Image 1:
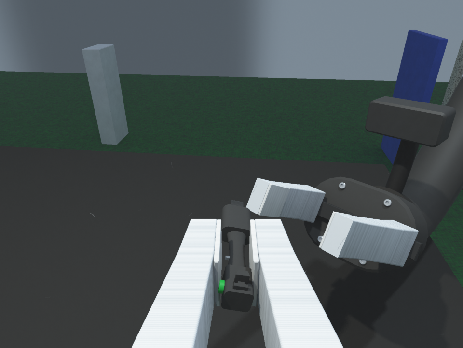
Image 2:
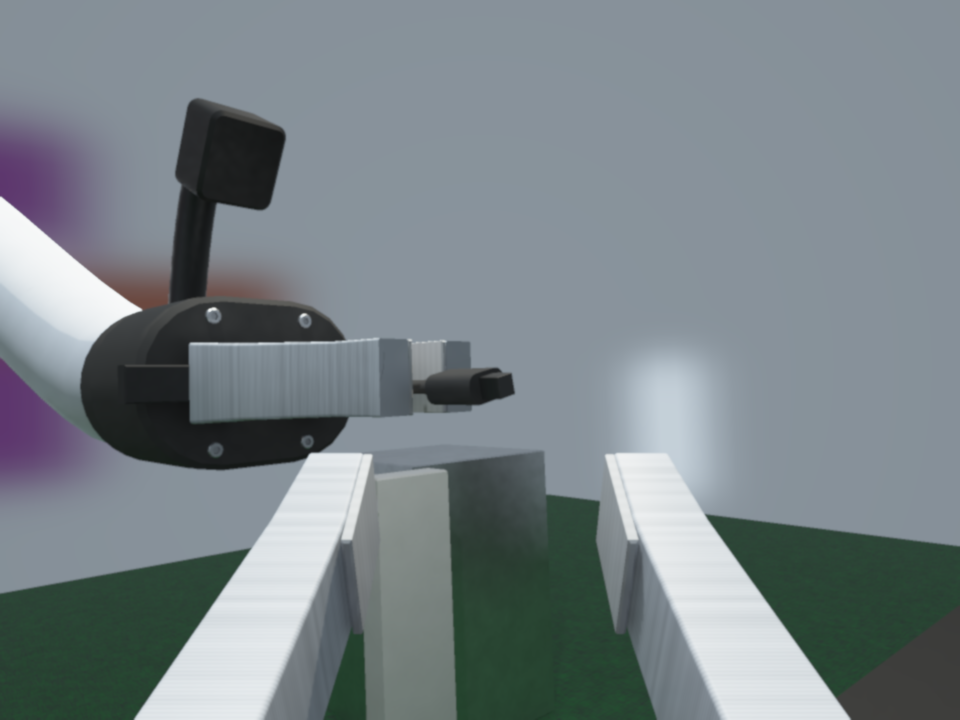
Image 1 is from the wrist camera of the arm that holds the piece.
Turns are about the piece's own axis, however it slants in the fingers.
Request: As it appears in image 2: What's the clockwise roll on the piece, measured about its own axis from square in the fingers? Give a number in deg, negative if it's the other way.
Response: -12
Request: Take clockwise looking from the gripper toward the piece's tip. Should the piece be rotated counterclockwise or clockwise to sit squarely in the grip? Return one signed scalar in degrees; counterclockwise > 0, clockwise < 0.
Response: +12
